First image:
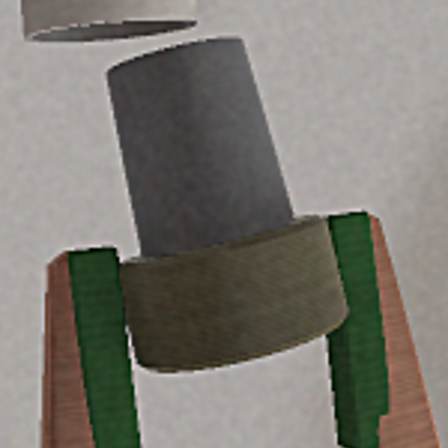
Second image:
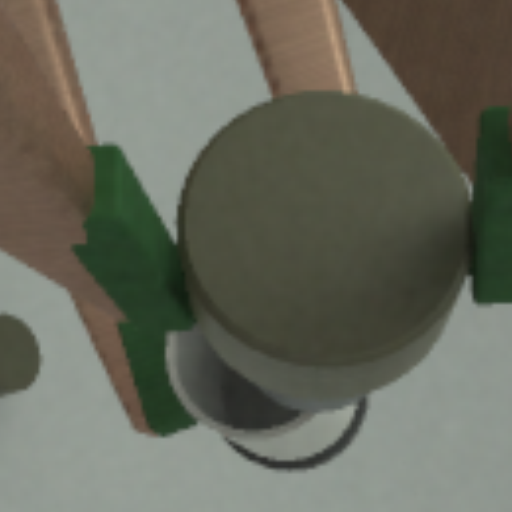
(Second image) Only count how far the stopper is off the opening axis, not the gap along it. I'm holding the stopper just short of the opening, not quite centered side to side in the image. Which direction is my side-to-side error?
Rightward.
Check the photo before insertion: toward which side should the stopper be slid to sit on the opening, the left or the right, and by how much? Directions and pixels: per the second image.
The left, 9.2 mm
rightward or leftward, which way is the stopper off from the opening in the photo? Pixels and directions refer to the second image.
rightward
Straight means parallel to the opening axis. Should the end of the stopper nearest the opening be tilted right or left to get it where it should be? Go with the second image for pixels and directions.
right
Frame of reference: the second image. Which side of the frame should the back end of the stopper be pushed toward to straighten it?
Left
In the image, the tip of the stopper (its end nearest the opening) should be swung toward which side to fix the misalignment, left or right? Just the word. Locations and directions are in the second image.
right
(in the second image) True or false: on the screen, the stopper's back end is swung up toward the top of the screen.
True
